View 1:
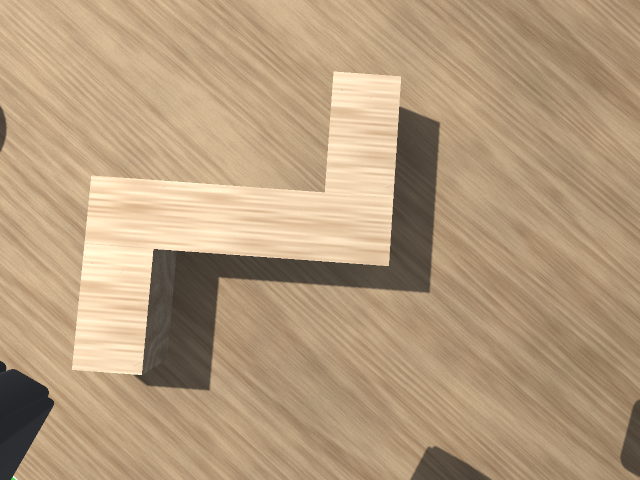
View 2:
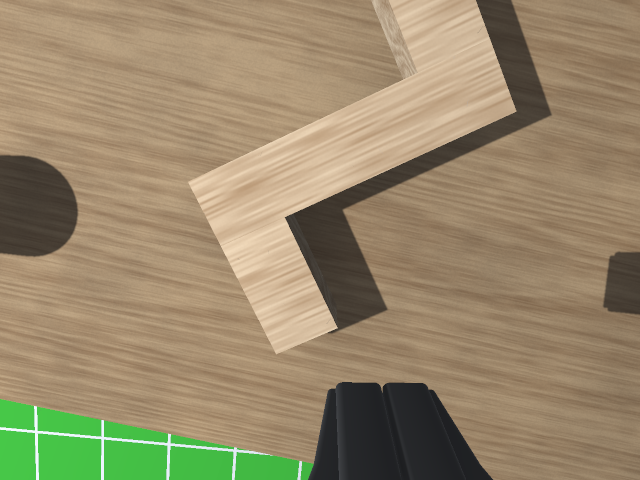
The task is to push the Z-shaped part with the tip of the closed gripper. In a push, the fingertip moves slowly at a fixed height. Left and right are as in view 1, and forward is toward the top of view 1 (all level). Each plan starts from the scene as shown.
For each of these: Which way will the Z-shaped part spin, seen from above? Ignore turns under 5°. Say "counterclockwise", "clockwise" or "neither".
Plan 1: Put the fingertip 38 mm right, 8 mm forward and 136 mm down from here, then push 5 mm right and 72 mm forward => counterclockwise
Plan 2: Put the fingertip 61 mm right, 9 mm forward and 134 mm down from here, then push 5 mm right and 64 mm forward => counterclockwise
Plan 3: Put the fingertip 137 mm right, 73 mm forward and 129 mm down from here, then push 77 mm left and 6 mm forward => counterclockwise
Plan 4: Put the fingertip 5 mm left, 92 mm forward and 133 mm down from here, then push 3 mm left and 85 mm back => counterclockwise
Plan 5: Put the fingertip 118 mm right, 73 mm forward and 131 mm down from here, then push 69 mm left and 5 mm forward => counterclockwise
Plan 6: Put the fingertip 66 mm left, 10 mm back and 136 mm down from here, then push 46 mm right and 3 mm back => counterclockwise
